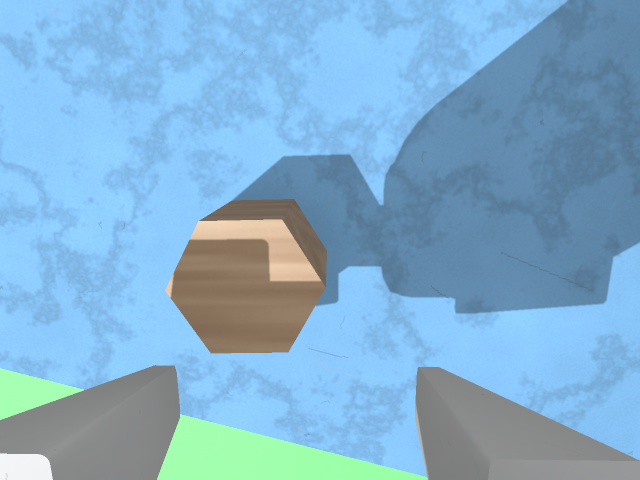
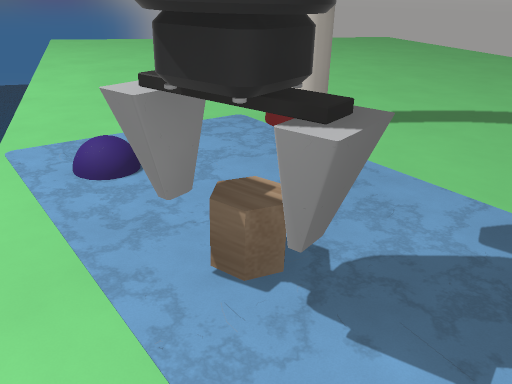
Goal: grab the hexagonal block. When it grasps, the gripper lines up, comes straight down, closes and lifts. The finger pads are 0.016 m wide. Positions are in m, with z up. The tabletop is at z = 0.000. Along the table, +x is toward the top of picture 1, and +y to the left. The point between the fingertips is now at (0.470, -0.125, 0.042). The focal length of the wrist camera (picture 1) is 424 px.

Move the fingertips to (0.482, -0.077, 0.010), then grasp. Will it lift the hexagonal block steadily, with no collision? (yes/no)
no

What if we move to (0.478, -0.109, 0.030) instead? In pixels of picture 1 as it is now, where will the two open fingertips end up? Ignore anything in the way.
(139, 345) and (357, 346)

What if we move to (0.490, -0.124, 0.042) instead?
(171, 328) and (417, 329)
